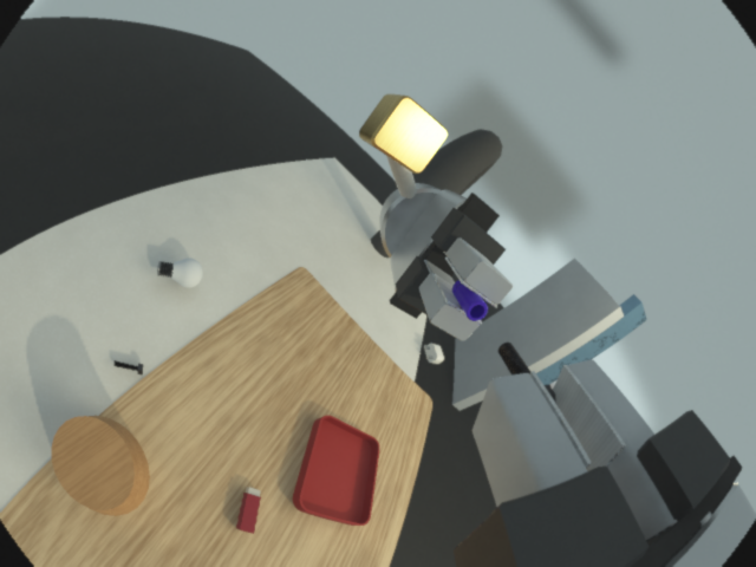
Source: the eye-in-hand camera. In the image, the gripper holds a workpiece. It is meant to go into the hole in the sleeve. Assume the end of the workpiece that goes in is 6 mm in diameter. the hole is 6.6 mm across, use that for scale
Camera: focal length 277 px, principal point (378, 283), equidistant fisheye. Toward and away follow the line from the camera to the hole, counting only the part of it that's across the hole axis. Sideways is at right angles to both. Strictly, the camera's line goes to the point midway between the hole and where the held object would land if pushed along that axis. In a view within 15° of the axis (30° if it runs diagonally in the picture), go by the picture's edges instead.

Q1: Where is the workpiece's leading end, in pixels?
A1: (505, 348)

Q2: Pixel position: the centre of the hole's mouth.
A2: (477, 311)

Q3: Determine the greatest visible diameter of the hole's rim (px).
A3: 16

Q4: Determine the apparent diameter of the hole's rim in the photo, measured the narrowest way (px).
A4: 12

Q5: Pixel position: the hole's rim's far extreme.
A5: (480, 316)

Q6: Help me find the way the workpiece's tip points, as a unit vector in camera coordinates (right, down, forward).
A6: [-0.04, -0.41, 0.91]

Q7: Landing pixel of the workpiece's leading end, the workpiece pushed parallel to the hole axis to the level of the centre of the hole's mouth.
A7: (481, 313)

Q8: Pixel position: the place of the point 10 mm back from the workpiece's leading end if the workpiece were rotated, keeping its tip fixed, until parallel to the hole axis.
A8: (516, 366)

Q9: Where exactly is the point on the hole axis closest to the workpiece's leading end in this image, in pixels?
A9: (500, 346)

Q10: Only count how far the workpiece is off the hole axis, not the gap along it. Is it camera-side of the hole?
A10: No.

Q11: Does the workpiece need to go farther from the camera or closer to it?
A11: Closer to the camera, by 2.0 mm.

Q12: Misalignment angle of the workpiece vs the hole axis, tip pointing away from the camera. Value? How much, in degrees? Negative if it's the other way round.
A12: 0

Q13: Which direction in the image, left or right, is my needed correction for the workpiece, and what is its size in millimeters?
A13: Left, 1.0 mm
